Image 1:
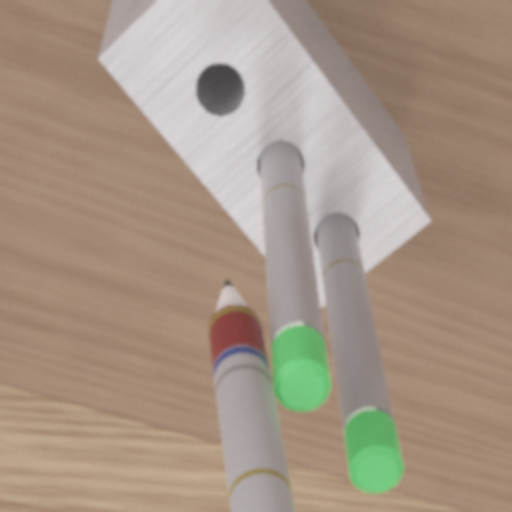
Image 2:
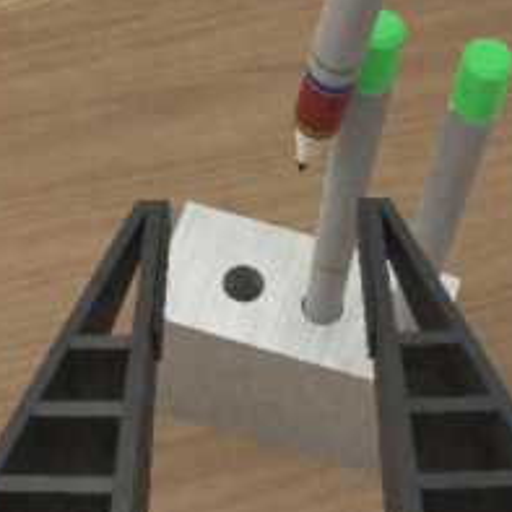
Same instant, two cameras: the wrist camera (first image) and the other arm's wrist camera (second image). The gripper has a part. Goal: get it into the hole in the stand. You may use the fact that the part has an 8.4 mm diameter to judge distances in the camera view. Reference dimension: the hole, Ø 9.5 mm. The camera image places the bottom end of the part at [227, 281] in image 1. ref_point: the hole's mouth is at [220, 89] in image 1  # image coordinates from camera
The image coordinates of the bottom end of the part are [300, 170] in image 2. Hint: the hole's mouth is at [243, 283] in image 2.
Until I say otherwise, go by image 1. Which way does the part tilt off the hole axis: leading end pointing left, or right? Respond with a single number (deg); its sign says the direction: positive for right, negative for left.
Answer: -4
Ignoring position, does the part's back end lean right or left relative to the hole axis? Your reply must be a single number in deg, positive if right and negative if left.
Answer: 4
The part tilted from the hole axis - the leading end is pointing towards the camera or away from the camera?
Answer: Towards
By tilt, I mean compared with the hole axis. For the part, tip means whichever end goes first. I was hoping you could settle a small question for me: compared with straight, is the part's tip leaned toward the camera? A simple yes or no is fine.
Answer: Yes
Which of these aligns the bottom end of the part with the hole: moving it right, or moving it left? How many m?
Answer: 0.0011 m left
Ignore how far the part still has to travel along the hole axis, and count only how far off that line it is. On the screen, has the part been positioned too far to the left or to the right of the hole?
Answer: It has been positioned too far to the right.
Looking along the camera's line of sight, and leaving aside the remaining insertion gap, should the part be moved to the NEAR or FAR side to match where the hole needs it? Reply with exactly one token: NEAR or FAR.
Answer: NEAR
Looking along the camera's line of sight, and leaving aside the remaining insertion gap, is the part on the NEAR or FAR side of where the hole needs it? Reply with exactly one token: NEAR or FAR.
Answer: FAR
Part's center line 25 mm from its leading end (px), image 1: [239, 360]
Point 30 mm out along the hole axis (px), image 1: [220, 141]
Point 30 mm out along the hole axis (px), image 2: [250, 211]
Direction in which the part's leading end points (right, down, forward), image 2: [-0.13, 0.51, 0.85]
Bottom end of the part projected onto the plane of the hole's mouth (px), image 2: [278, 324]
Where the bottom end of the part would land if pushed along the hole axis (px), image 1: [226, 158]
